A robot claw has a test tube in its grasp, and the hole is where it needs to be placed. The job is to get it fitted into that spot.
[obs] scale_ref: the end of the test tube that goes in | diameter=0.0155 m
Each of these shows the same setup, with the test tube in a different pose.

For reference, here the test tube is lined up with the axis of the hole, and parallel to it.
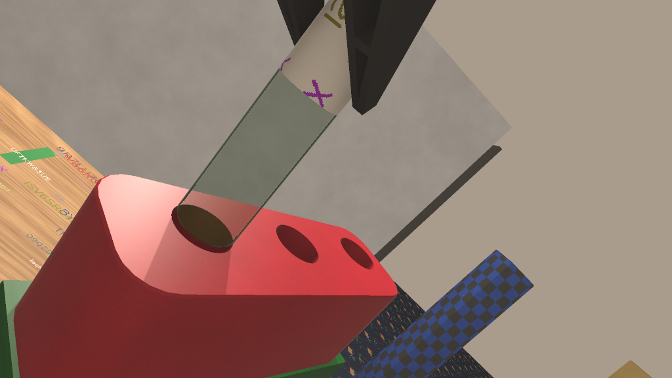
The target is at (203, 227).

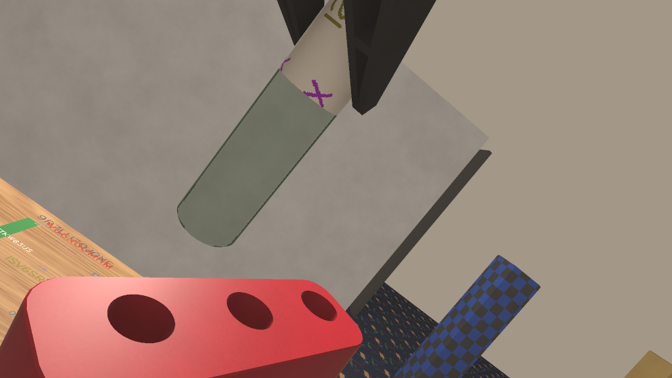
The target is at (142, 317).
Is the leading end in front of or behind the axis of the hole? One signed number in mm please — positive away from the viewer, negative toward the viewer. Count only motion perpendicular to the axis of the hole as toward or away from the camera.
2.5
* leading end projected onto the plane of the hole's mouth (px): (153, 314)

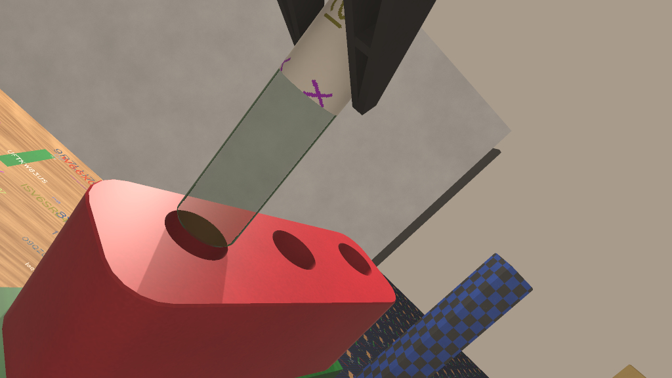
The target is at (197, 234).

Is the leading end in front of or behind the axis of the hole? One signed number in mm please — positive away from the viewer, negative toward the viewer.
2.2
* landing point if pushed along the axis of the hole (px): (201, 230)

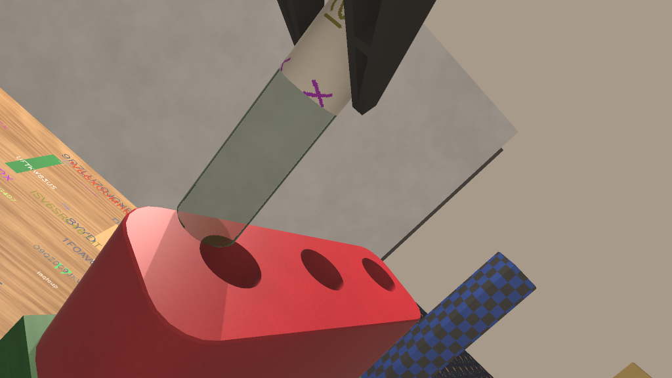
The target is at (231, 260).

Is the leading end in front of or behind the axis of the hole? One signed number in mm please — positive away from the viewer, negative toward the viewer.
5.3
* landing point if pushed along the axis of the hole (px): (205, 226)

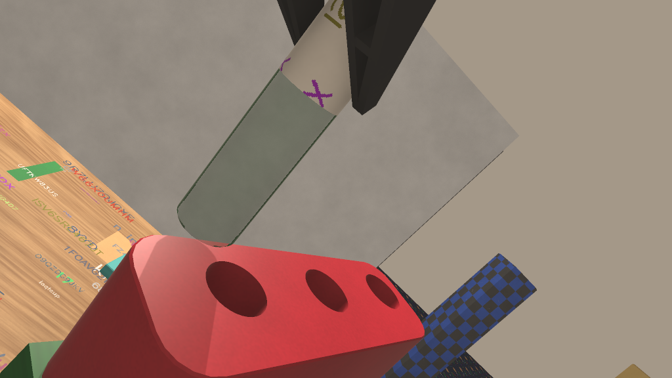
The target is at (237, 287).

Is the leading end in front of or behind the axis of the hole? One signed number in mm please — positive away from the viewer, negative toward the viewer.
6.7
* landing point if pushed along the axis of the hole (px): (196, 236)

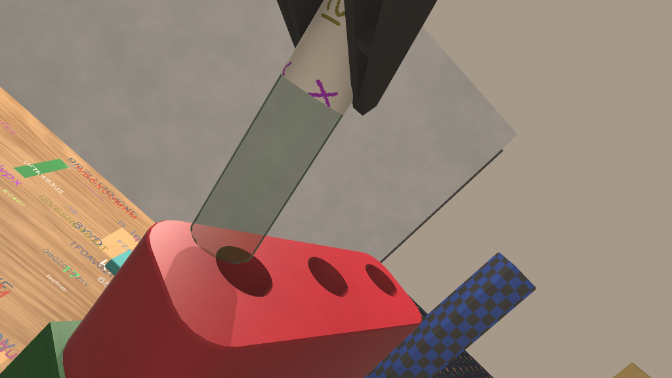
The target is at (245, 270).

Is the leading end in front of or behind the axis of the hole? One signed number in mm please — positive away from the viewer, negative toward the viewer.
-3.3
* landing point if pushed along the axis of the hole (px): (212, 254)

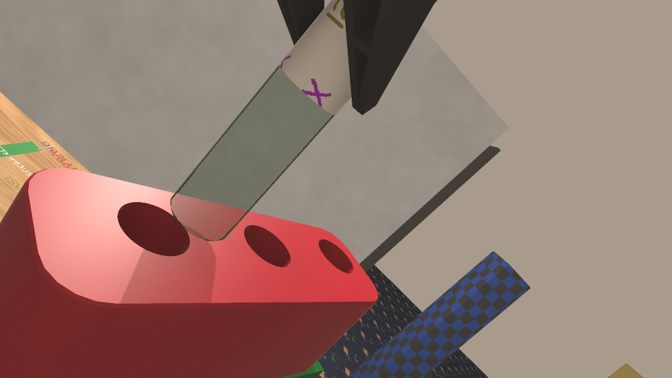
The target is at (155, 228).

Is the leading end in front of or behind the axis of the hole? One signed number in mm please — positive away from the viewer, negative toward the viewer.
7.8
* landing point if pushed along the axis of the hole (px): (191, 228)
